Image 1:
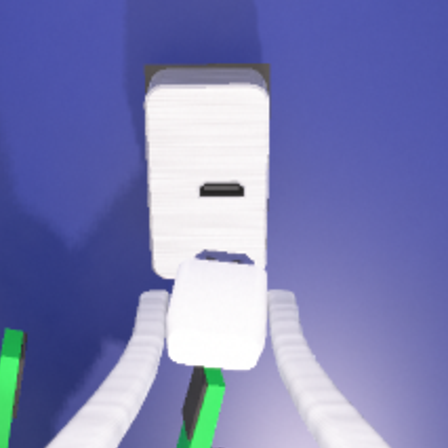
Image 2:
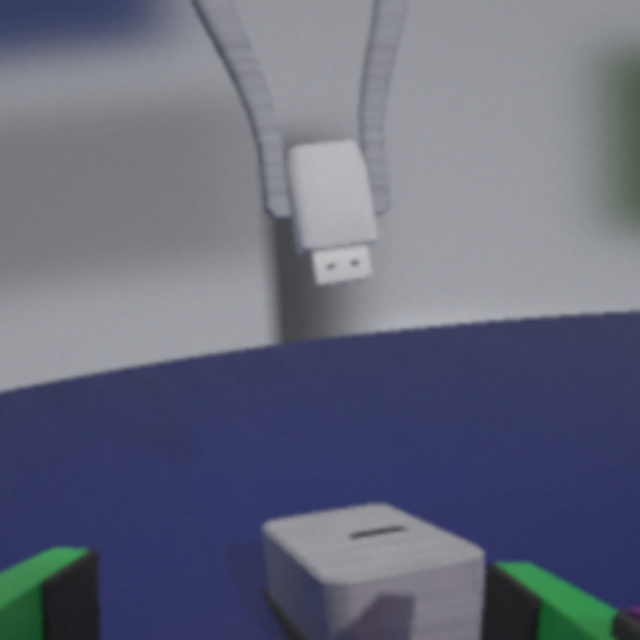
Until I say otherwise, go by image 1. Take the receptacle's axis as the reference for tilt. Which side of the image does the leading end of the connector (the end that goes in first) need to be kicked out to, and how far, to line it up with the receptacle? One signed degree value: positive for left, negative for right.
4°
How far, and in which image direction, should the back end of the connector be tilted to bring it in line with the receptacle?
4° to the right
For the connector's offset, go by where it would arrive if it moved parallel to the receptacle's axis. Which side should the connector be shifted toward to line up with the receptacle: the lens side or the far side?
the far side
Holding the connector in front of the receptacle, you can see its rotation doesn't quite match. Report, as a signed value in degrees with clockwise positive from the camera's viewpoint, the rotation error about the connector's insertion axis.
+5 degrees
